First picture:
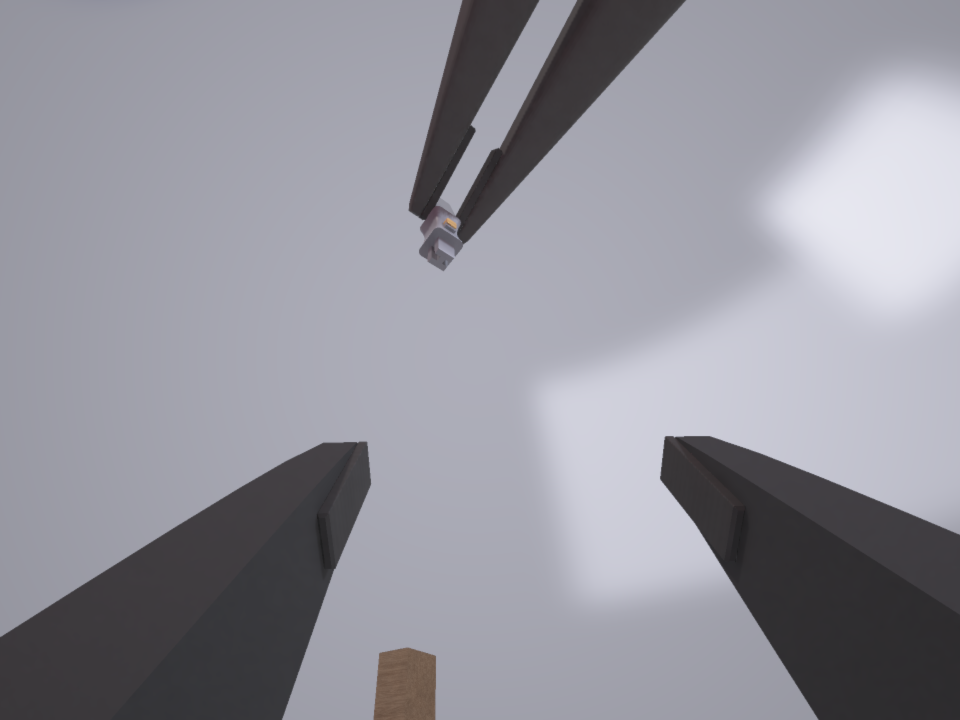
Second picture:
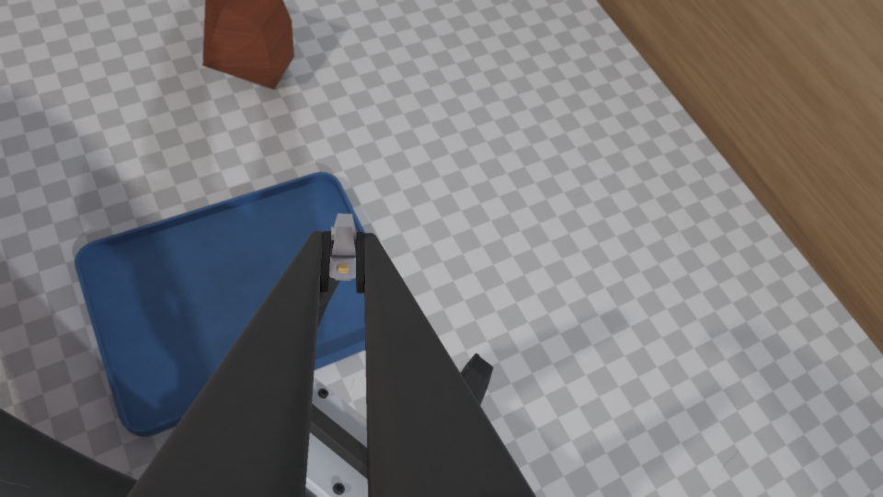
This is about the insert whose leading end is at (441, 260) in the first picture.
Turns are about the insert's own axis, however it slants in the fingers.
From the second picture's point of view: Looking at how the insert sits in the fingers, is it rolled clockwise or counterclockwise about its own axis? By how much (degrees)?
0°
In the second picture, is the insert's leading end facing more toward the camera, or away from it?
away
